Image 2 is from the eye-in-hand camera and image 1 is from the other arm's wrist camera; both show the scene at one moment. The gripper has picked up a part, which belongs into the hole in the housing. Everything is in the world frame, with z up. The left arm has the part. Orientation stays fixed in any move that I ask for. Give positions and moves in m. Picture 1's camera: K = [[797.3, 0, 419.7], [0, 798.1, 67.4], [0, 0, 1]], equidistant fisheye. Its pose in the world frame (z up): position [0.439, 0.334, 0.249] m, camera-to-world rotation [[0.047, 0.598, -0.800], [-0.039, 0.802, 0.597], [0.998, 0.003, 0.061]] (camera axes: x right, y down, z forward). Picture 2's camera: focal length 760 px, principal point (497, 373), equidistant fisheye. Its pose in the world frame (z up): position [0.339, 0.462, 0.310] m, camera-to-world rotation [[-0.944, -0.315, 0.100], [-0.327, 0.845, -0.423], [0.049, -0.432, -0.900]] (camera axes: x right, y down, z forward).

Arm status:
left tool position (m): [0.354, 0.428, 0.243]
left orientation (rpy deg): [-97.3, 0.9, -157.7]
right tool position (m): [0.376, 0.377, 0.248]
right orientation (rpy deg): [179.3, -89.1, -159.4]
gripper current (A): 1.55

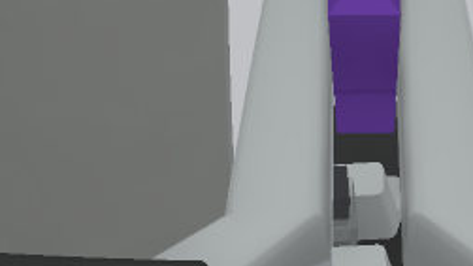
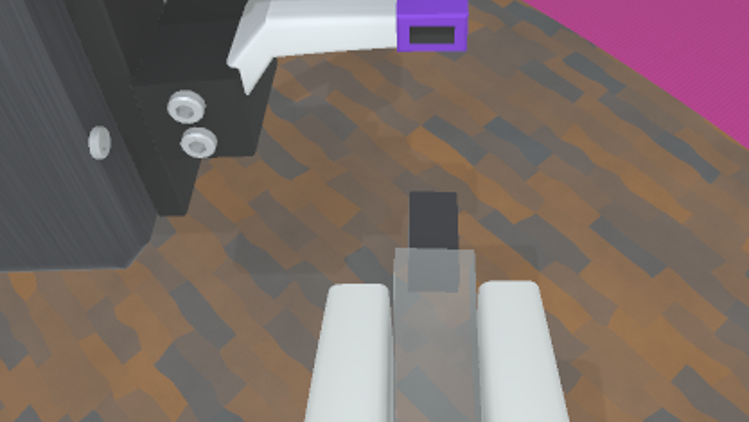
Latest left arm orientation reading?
[-97.3, 0.9, -157.7]
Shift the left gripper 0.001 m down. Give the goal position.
[0.354, 0.428, 0.242]
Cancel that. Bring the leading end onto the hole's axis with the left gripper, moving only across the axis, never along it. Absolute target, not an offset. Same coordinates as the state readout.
[0.354, 0.428, 0.247]
